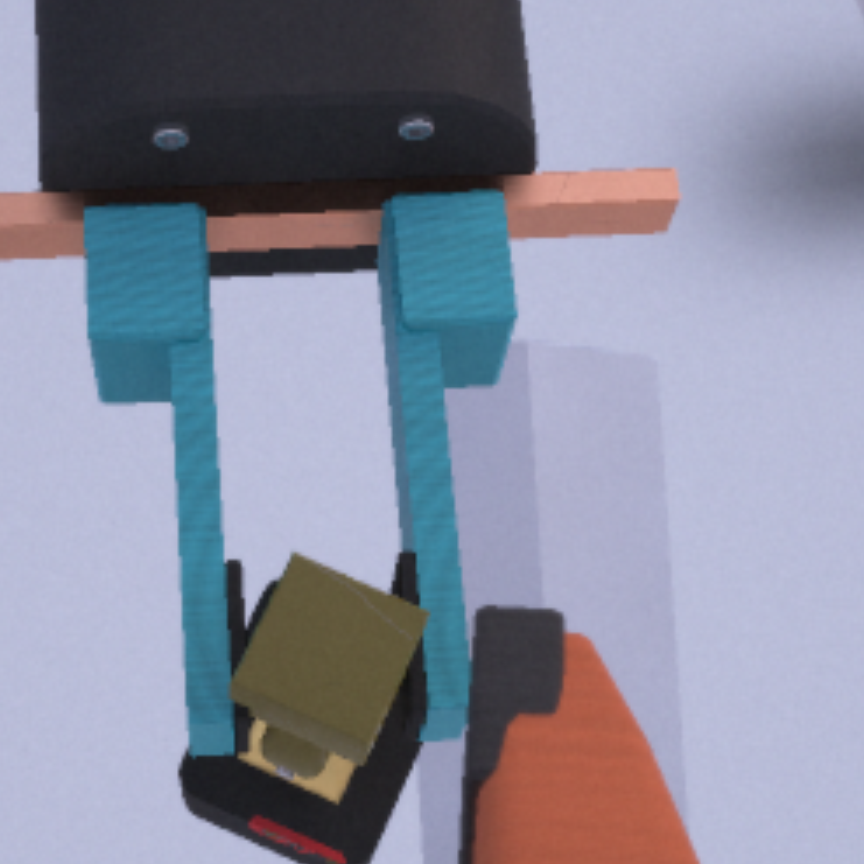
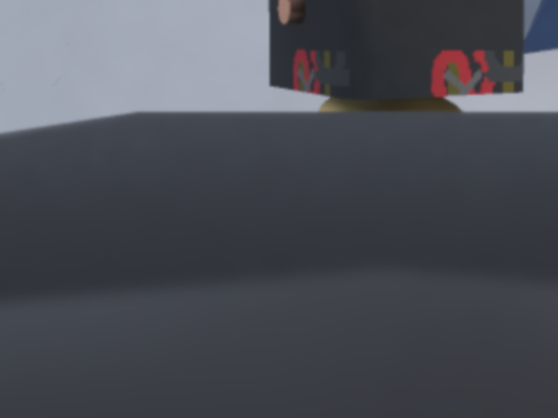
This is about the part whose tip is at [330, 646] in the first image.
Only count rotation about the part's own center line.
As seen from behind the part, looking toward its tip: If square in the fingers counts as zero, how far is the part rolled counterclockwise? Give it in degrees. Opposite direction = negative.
28
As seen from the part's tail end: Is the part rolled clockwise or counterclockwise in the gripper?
Counterclockwise
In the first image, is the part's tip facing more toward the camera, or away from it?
Toward
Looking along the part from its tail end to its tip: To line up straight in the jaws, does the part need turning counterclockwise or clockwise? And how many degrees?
28° clockwise
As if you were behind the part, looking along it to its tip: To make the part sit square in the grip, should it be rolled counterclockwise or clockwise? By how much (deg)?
28° clockwise
